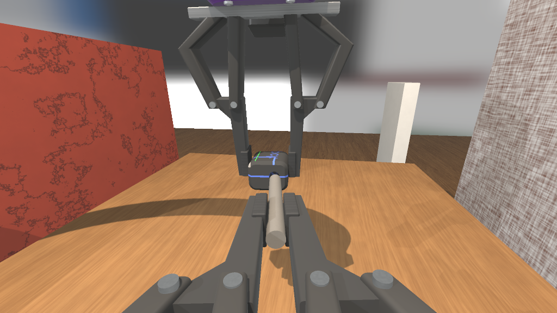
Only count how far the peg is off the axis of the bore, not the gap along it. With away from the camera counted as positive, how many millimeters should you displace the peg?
6.1 mm

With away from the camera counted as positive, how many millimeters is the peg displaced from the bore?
-6.1 mm

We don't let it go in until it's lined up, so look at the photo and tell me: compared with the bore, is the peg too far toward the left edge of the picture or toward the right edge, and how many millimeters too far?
Toward the right edge, 1.3 mm

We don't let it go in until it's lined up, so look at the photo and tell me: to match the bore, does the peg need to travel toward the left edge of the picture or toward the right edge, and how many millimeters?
Toward the left edge, 1.3 mm

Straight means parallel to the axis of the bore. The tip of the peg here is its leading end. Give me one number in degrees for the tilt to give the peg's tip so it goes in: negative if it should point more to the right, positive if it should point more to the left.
-4°

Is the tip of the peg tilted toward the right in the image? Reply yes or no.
no

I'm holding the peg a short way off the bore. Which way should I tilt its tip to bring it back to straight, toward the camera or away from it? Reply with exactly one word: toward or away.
toward
